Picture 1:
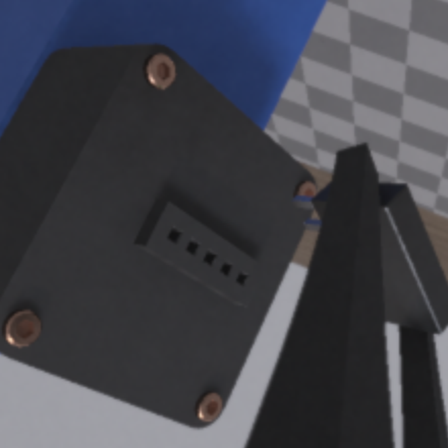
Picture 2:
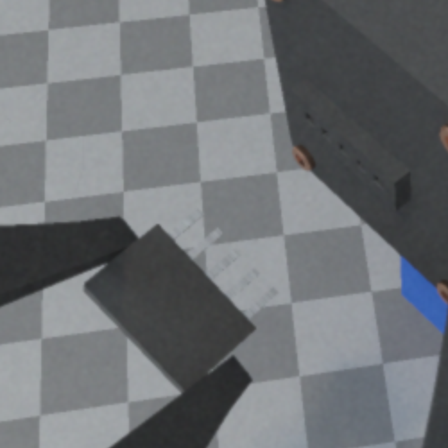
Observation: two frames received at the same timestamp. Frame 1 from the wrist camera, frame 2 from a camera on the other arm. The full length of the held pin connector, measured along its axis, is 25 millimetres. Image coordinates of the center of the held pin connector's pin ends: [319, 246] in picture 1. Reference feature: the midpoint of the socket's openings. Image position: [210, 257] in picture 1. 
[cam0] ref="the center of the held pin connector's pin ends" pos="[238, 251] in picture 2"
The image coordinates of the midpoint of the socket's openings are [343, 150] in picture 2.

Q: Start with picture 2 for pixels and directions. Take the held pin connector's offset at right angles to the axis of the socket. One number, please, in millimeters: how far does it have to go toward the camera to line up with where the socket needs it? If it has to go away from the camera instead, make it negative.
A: +5.5 mm
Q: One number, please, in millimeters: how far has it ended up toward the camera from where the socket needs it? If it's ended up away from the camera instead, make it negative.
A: -5.5 mm
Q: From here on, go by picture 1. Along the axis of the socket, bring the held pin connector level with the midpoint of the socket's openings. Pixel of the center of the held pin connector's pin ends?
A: [222, 228]
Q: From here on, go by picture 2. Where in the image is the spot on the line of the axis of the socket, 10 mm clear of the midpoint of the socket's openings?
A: [303, 179]
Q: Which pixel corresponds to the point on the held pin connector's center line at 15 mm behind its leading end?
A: [177, 303]
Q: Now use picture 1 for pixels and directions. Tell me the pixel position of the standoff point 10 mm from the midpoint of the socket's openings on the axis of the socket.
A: [243, 265]
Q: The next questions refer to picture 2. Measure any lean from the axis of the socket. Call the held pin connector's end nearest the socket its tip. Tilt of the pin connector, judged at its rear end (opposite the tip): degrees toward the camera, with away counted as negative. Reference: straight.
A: 3°
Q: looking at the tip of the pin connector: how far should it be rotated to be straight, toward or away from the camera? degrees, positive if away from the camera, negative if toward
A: -3°
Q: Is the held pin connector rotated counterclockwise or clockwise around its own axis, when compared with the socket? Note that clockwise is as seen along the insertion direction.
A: clockwise
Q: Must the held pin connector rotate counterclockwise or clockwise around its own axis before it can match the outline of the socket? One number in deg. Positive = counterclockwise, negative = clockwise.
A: 25
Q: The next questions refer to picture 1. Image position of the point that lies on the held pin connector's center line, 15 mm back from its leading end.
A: [378, 255]
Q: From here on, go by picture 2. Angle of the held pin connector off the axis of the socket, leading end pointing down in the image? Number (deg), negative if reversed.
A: -4
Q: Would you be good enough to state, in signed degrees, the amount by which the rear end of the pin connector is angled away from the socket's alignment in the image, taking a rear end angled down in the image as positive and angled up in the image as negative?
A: +4°
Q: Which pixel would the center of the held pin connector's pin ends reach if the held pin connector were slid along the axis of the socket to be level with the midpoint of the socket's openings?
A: [347, 171]
